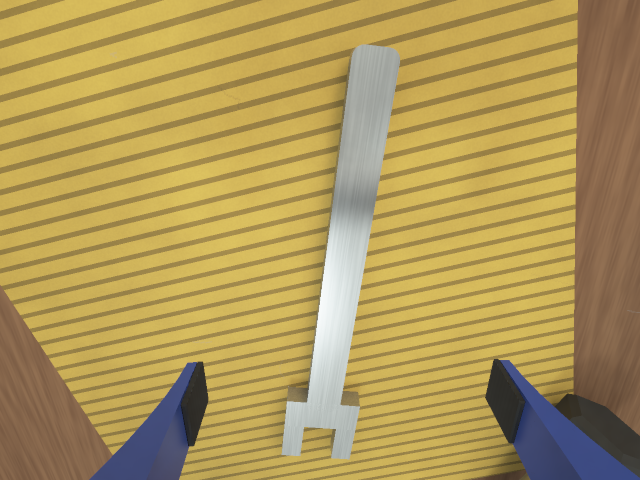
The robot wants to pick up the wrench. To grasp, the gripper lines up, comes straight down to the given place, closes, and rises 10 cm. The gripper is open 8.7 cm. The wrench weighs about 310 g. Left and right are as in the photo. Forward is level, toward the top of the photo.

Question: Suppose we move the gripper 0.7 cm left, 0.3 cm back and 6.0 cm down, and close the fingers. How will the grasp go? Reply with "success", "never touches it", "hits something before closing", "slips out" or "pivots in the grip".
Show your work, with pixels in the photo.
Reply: Open fingertips: (225, 288) and (419, 287)
Their height above the table: 0.7 cm
Way in: clear.
The fingers overlap it by 0.3 cm from their tips.
Width at the pads: 1.7 cm
Once gripped, the pads press on it head-on.
Weight: about 310 g
Center of mass: (336, 310), 1.3 cm horizontally from the middle of where it's gripped
The pads can hold that.
Answer: success
